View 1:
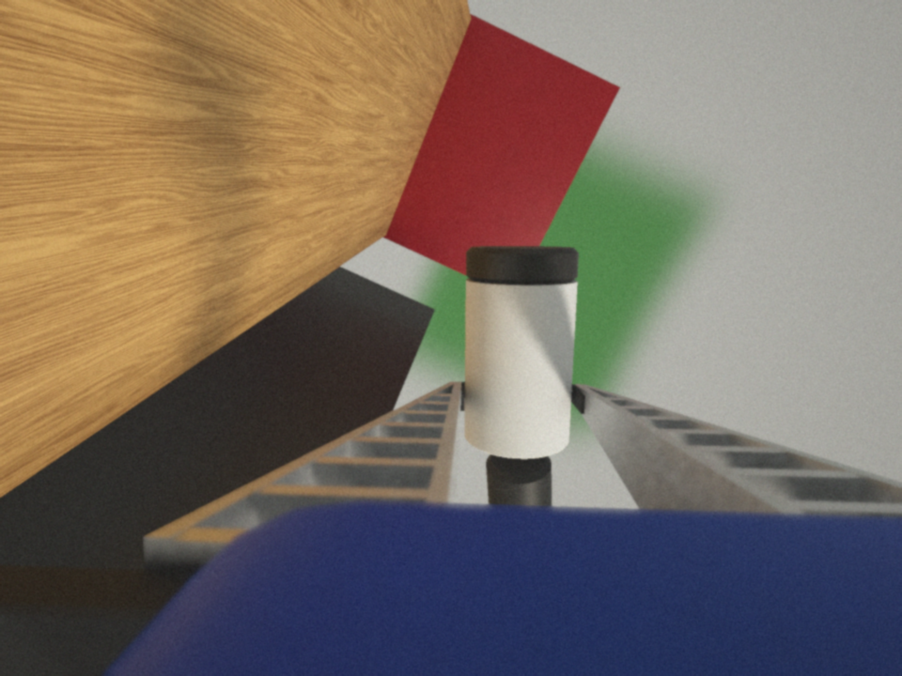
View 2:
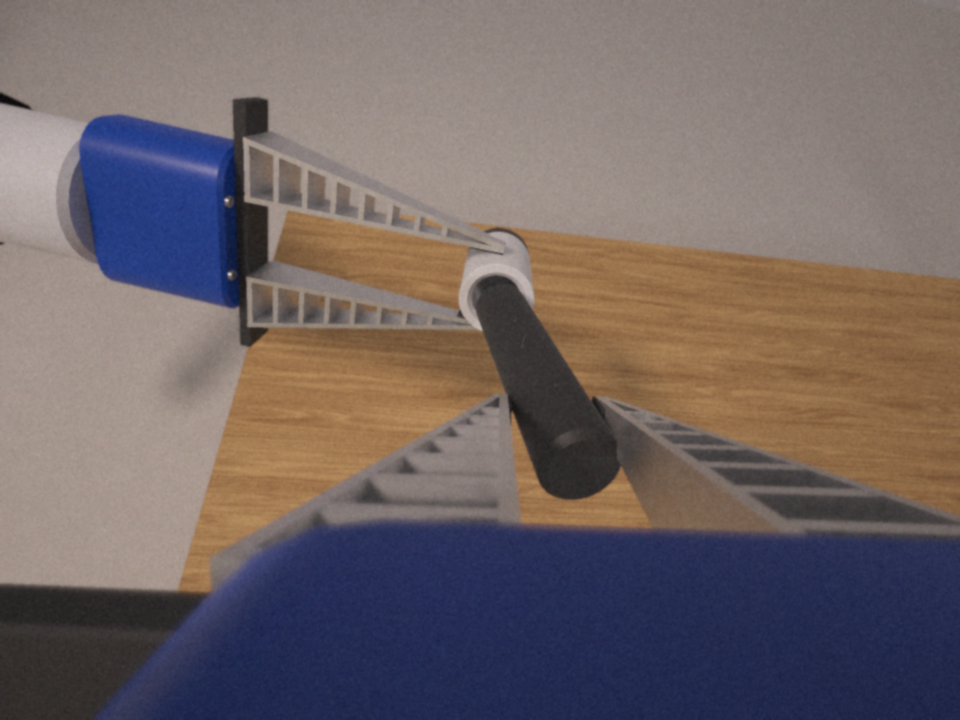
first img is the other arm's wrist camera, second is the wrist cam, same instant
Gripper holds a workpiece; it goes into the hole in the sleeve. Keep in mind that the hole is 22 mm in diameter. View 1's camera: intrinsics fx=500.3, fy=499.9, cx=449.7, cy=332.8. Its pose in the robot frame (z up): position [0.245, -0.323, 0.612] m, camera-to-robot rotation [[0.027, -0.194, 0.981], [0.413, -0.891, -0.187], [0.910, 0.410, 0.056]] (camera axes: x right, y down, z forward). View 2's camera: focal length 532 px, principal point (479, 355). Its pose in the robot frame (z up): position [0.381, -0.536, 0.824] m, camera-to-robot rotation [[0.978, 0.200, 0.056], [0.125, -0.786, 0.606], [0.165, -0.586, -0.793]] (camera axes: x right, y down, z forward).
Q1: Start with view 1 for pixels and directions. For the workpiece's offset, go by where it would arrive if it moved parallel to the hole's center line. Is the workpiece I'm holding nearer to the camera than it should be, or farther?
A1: It's farther than it should be.

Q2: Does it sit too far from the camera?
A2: Yes.

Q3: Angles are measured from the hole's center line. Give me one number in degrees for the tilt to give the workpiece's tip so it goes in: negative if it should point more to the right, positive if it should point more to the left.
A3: -3°

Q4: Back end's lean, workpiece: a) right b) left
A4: a

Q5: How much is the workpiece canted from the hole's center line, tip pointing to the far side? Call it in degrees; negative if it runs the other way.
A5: -10

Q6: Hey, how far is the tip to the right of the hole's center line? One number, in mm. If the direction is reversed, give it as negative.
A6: 0.9

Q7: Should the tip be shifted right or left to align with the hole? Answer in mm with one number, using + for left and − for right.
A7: 0.9
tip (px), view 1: (518, 458)
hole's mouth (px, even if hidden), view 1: (516, 436)
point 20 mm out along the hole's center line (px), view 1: (514, 493)
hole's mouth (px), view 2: (496, 300)
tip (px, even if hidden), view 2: (500, 306)
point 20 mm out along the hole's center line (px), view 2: (495, 319)
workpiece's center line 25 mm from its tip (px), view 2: (511, 329)
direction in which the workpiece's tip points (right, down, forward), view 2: [-0.14, -0.43, 0.89]
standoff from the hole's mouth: 8.3 mm
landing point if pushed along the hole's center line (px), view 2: (500, 298)
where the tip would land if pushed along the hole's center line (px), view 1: (518, 434)

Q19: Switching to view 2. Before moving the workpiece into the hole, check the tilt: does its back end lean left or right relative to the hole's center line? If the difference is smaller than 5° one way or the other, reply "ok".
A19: right
